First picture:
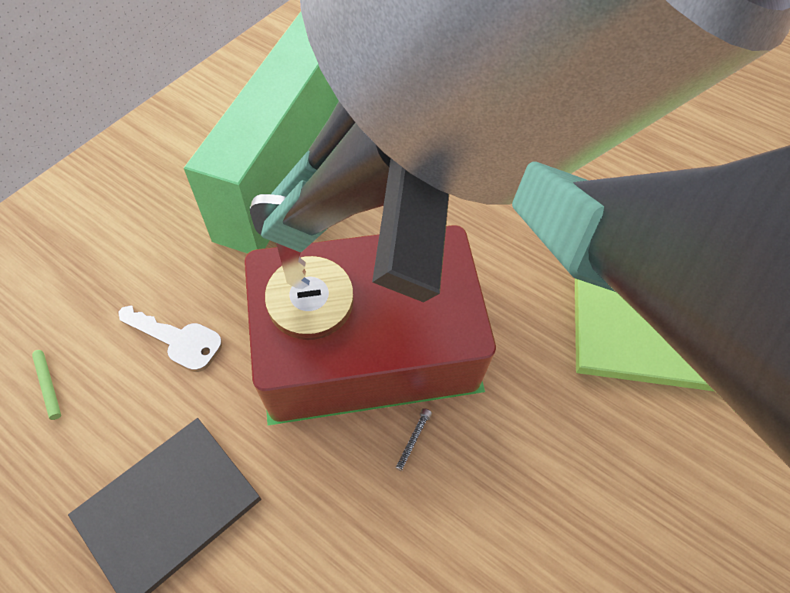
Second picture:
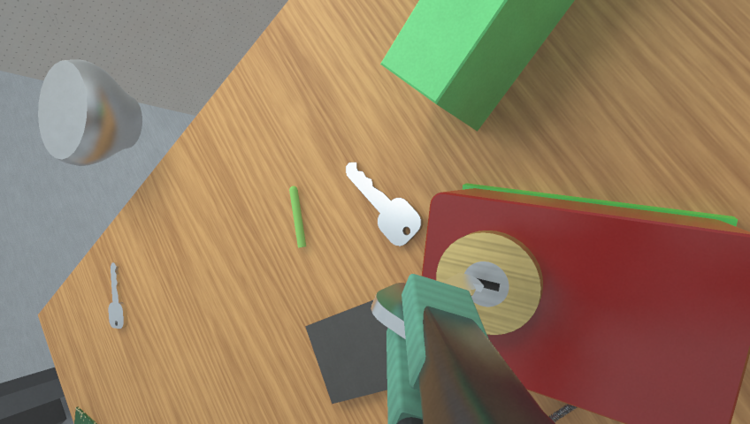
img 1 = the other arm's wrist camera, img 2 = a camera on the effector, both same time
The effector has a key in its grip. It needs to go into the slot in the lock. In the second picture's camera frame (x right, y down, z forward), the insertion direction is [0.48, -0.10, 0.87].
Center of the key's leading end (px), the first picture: [299, 286]
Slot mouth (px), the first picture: [309, 293]
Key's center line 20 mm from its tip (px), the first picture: [292, 255]
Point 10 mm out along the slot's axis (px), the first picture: [306, 280]
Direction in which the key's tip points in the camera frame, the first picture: [-0.01, 0.50, 0.86]
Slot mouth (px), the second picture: [485, 284]
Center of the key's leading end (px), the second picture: [473, 280]
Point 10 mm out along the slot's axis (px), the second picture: [476, 292]
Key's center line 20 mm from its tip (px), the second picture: [451, 295]
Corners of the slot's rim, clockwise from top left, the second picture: [471, 276], [500, 283], [498, 291], [470, 284]
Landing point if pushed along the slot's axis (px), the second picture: [476, 277]
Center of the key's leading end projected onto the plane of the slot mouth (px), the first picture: [300, 291]
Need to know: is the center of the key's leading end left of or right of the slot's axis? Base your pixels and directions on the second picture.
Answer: Left
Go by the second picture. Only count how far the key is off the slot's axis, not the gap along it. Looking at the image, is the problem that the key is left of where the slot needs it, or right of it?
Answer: It's left of it.
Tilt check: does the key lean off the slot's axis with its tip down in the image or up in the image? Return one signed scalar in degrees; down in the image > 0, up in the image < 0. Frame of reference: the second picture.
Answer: 3
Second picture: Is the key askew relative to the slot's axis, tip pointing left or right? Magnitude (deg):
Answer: 0°
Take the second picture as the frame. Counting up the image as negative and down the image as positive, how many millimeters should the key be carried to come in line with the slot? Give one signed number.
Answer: +1.8 mm
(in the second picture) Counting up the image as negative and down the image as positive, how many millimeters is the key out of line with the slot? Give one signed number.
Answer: -1.8 mm
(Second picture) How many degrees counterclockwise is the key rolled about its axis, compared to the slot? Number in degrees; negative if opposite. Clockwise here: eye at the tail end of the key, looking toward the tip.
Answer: -16
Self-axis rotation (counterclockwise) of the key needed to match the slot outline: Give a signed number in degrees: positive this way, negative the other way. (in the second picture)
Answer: 16
